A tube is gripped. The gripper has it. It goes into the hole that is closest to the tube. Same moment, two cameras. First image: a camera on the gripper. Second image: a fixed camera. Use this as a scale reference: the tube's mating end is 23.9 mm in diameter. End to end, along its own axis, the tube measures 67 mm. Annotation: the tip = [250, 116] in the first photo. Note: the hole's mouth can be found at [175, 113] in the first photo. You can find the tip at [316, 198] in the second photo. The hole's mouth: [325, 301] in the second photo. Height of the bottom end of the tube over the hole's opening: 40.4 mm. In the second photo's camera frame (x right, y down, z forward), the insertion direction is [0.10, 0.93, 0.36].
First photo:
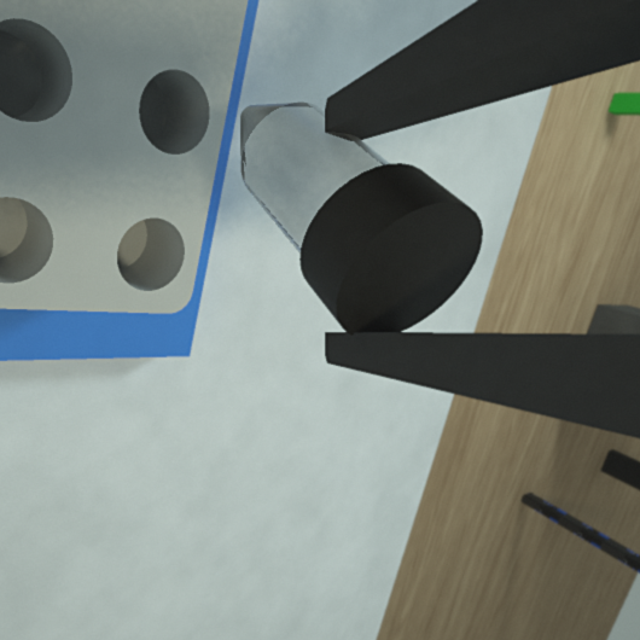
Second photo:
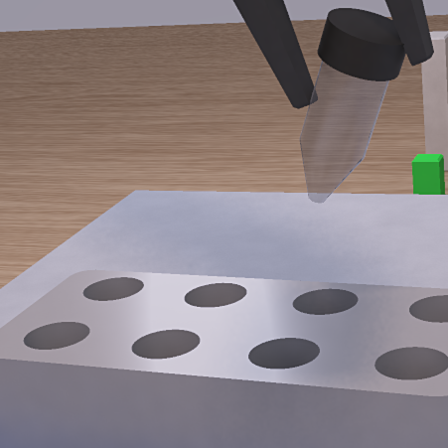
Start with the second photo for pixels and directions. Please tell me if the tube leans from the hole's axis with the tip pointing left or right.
Left
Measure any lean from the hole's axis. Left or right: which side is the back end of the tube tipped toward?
Right
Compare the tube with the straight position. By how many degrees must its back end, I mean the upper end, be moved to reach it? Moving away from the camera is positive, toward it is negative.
+12°
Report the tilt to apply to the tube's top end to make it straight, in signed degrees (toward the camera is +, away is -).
-12°
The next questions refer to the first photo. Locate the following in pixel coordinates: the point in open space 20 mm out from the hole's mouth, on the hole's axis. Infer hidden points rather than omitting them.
[209, 115]
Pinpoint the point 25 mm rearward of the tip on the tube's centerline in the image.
[296, 162]
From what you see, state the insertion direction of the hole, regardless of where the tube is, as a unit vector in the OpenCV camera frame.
[-0.55, -0.33, 0.77]
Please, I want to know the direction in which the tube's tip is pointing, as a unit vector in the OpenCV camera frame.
[-0.38, -0.66, 0.65]
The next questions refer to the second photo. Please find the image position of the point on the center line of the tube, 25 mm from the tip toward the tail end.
[334, 137]
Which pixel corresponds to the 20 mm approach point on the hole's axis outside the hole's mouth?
[321, 251]
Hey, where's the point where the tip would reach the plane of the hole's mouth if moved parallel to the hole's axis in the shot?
[324, 301]
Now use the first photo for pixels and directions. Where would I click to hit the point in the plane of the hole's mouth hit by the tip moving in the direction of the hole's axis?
[175, 112]
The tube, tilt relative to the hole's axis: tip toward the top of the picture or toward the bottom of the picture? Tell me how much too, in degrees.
21° up
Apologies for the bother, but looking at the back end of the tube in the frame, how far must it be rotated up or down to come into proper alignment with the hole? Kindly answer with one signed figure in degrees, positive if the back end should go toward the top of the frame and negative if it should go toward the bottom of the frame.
+21°
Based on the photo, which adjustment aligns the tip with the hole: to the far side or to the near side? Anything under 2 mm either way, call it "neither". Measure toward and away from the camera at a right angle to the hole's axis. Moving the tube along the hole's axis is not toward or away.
neither
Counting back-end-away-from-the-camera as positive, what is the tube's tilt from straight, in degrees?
-8 degrees
